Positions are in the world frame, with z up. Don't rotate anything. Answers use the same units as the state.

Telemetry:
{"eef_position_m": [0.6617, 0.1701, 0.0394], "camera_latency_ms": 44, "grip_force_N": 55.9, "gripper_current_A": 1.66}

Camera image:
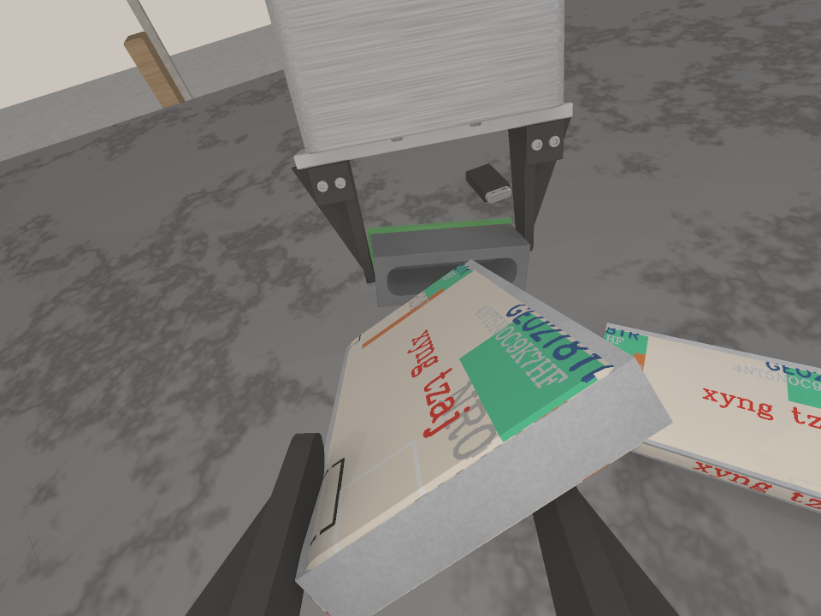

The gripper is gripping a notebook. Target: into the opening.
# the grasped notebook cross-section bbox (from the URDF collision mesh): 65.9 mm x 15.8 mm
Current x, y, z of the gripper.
[0.6617, 0.1701, 0.0394]
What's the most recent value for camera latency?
44 ms
